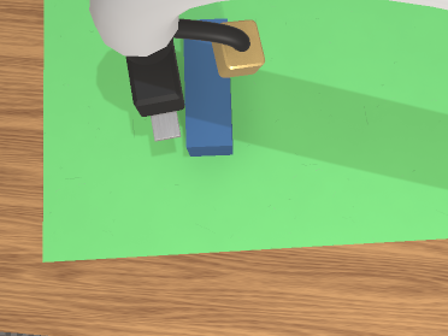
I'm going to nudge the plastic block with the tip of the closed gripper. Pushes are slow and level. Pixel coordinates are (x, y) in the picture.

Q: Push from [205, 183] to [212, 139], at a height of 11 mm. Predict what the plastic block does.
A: It slides along with almost no turn.
